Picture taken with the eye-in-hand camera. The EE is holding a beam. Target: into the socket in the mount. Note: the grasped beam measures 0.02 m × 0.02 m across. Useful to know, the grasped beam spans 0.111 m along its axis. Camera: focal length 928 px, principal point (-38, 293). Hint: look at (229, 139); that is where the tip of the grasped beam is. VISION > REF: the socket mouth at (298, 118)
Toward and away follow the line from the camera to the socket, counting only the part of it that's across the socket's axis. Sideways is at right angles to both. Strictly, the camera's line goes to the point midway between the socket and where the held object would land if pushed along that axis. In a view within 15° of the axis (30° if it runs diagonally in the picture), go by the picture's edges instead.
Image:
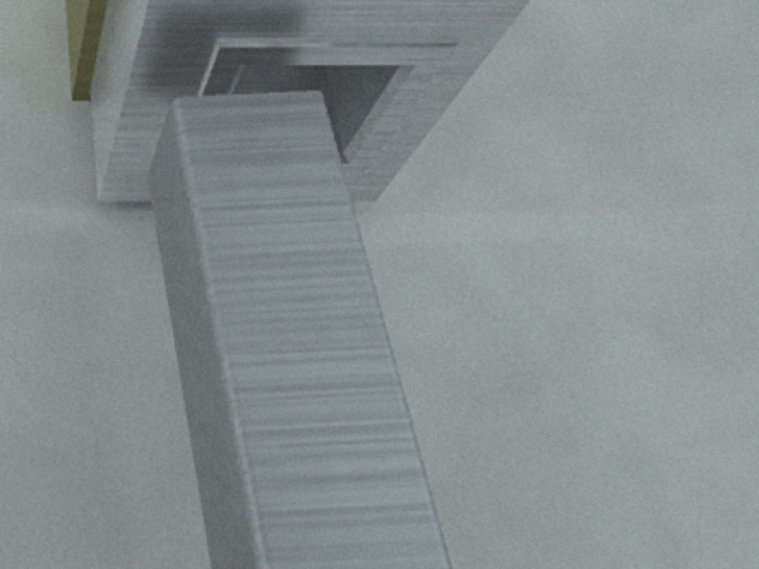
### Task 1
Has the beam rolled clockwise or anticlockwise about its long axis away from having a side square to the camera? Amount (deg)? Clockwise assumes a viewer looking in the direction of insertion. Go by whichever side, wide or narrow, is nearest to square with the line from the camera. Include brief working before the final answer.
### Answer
Across its leading end, its midline runs from (157, 142) to (301, 135)
Square to the camera, that would run from (157, 156) to (304, 120)
So it's rolled about 21° clockwise
Answer: Clockwise, 21°

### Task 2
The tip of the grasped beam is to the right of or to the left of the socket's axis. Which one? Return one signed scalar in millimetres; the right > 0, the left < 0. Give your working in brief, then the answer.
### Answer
Leading end at (229, 139), socket at (298, 118)
Gap along the axis ≈ 6.3 mm
Pushed straight in, it lands at (224, 102)
Its miss has a component of 71.0 px to the left
Scale that way ≈ 7.4 px/mm
Offset = 71.0 / 7.4 = 9.6 mm
Answer: -9.6

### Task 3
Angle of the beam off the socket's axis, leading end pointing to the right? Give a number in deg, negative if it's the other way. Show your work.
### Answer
Leading end at (229, 139)
50 mm back along its center line: (306, 498)
If it were straight, that would be at (284, 498)
The difference has a component of 22.2 px to the right
At about 9.13 px/mm, that's 22.2 / 9.13 = 2.4 mm
Its rear end leans asin(2.4 / 50) = 3° that way, so its leading end points to the left
Answer: -3

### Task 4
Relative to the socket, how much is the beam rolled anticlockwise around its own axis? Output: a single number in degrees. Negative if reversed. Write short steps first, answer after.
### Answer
Across its leading end, its midline runs from (157, 142) to (301, 135)
Matched to the socket, that would run from (158, 142) to (301, 136)
So it's rolled about 0°
Answer: 0

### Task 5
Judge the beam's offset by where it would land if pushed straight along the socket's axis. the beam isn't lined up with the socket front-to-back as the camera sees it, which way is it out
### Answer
forward, toward the camera

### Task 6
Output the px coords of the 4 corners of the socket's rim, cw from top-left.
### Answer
(246, 71), (402, 71), (344, 159), (208, 159)

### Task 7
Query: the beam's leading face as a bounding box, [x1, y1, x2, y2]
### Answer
[145, 90, 326, 181]

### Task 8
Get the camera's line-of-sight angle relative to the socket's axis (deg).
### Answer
56°

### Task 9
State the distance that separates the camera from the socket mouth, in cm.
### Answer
14.5 cm

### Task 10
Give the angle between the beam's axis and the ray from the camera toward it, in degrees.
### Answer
57°

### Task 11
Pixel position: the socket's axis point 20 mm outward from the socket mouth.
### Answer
(322, 239)
